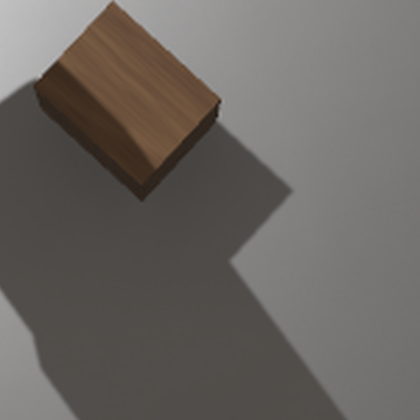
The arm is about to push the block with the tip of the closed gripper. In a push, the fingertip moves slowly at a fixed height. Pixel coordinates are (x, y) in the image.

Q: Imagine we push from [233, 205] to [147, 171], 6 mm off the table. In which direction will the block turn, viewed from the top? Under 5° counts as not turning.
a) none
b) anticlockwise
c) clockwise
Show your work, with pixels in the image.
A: In the image, it goes mostly left.
The center of mass is at [127, 104]. Projected to the push's height, it's at [128, 111].
The push's line passes below the center of mass.
Pushing left, below the center of mass, turns it clockwise.
Answer: c
